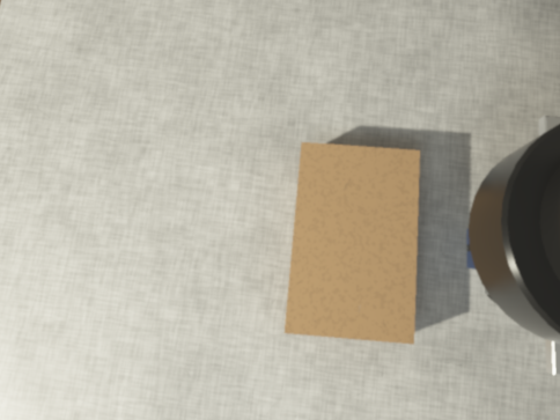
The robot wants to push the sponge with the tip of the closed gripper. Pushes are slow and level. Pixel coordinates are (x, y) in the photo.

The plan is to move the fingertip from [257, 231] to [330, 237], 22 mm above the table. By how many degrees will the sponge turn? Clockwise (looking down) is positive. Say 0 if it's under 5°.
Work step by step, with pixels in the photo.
In the photo, it goes mostly right.
The center of mass is at [353, 239].
The push's line passes through the center of mass.
Pushing right, through the center of mass, slides it with almost no turn.
Answer: 0
